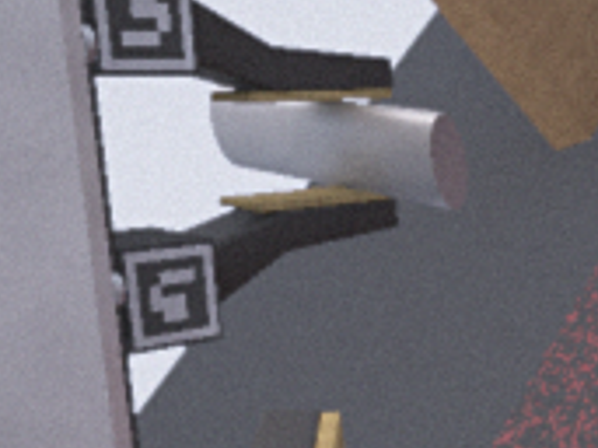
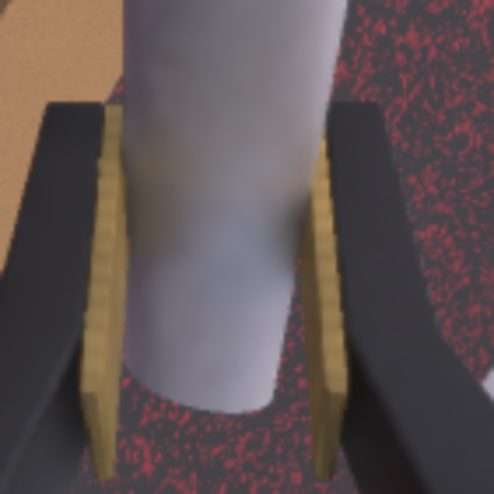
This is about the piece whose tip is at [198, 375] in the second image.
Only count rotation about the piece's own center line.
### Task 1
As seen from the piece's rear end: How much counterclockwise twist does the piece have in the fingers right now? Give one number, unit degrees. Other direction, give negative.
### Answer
-16

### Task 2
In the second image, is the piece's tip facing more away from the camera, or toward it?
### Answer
Away
